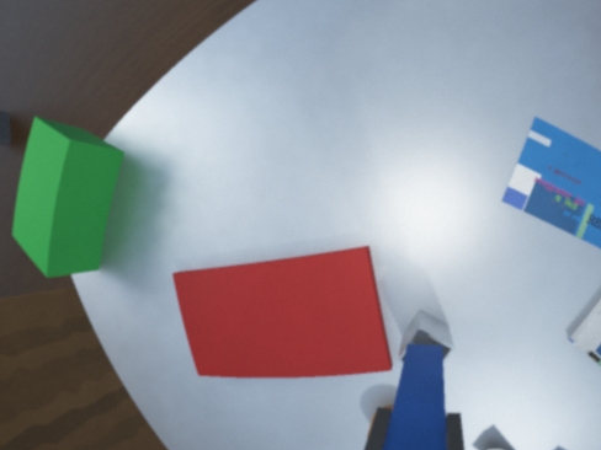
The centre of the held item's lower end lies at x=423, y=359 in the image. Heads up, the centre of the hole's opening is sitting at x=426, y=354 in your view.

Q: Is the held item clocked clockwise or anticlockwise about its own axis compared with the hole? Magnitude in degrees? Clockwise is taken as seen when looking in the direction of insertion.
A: 28° anticlockwise
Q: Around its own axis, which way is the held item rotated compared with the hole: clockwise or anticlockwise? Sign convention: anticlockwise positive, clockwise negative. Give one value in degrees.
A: 28
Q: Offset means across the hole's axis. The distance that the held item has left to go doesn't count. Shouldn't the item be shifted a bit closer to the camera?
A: No
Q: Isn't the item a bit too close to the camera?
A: Yes
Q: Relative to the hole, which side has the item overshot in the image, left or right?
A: Left
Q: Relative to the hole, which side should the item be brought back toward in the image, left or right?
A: Right
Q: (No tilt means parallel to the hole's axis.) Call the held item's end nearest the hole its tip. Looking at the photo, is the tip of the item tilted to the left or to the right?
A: To the right.
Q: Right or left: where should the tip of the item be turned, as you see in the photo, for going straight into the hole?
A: left
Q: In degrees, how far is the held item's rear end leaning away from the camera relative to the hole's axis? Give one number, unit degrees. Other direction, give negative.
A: 0
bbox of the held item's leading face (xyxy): [407, 344, 440, 373]
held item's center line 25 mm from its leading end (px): x=421, y=385
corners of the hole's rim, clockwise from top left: x=420, y=331, x=451, y=348, x=431, y=376, x=400, y=360
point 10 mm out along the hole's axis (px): x=426, y=363
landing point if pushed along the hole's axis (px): x=423, y=349
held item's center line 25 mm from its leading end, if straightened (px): x=423, y=385
